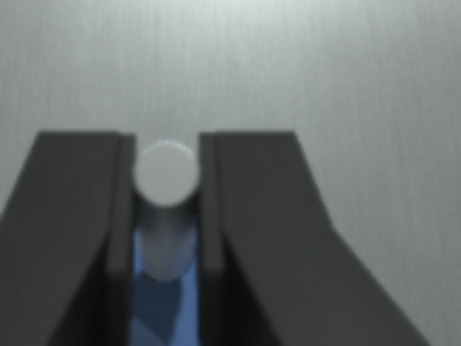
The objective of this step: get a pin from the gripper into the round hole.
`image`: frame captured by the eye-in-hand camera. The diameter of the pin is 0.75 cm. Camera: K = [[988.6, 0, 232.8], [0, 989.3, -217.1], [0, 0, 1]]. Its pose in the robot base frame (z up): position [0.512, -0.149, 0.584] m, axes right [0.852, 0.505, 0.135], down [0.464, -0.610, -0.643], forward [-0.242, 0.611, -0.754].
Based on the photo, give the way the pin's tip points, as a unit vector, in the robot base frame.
[0.05, 0.08, -1.00]
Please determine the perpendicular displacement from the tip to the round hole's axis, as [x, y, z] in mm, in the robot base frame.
[-0.4, 0.8, -0.1]
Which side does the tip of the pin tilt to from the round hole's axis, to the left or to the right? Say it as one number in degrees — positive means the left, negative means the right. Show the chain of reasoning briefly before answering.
Tip at (165, 253)
30 mm back along its center line: (166, 192)
If it were straight, that would be at (167, 165)
The difference has a component of 0.4 px to the left
At about 8.45 px/mm, that's 0.4 / 8.45 = 0.0 mm
Its rear end leans asin(0.0 / 30) = 0° that way
Answer: 0
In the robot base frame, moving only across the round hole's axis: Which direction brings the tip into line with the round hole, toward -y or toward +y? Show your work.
Move to the right ≈ 0.0 mm, along [0.84, 0.53, 0.08]
Move away from the viewer ≈ 0.9 mm, along [-0.53, 0.85, -0.06]
y: 0.0 × 0.53 + 0.9 × 0.85 = 0.8 mm
Answer: +y
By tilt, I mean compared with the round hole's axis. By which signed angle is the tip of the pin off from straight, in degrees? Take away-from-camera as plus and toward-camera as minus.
+6°
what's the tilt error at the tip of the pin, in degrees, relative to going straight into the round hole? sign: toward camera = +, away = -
-6°
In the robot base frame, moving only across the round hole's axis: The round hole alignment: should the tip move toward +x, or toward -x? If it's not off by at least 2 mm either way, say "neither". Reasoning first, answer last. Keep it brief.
Move to the right ≈ 0.0 mm, along [0.84, 0.53, 0.08]
Move away from the viewer ≈ 0.9 mm, along [-0.53, 0.85, -0.06]
x: 0.0 × 0.84 + 0.9 × -0.53 = -0.5 mm
Answer: neither
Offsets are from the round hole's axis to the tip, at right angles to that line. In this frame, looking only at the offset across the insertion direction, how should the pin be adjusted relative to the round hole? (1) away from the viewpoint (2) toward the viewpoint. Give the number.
1
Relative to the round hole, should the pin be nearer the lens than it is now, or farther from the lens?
Farther
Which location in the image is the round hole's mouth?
(165, 253)
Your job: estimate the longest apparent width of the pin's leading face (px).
51 px
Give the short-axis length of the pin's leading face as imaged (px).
47 px
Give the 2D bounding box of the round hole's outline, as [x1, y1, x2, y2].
[138, 225, 193, 282]
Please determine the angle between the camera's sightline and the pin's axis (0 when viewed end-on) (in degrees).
12°
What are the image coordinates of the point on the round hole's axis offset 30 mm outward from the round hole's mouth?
(167, 167)
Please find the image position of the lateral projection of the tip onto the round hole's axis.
(166, 246)
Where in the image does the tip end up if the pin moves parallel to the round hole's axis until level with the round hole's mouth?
(165, 259)
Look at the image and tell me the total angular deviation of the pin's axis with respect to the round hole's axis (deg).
6°
